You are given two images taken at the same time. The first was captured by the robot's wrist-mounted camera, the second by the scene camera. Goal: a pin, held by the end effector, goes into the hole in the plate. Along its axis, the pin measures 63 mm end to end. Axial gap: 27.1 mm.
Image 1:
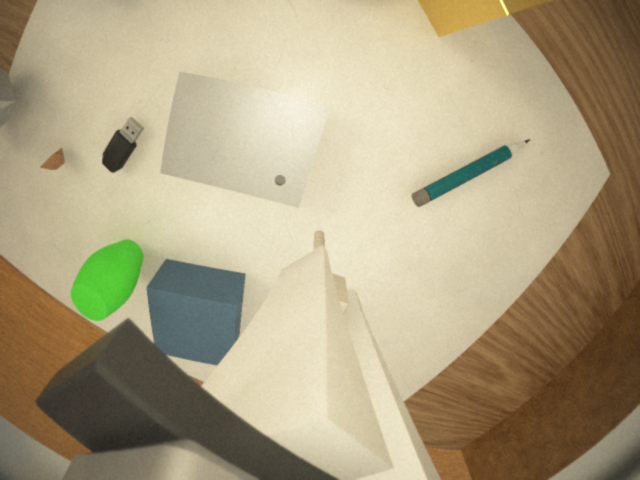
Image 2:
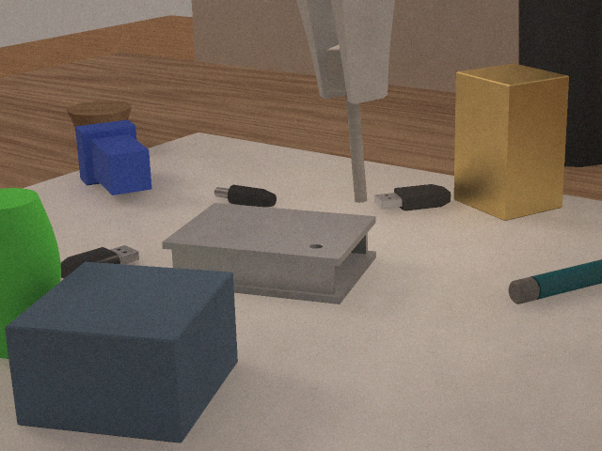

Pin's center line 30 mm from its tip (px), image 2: (355, 129)
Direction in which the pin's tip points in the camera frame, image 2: [0.09, 0.96, 0.28]
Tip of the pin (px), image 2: (361, 200)
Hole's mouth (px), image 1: (280, 180)
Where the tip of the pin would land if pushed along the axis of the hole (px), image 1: (316, 214)
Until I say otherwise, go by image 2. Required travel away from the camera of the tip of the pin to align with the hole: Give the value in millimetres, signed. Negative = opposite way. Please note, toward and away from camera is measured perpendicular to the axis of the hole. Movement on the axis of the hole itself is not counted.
20.8
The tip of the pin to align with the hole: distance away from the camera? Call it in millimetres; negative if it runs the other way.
20.8
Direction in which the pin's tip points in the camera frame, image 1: [0.00, -0.40, 0.92]
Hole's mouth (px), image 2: (316, 246)
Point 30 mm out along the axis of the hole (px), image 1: (276, 197)
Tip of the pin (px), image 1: (319, 235)
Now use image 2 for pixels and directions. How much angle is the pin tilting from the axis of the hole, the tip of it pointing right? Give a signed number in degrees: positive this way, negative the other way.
4
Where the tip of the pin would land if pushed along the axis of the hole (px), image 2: (361, 262)
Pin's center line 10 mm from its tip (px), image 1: (319, 243)
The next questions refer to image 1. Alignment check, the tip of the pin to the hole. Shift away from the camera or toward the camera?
Toward
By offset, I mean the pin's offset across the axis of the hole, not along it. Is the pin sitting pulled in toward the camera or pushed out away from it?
Pushed out away from the camera, 20.4 mm.
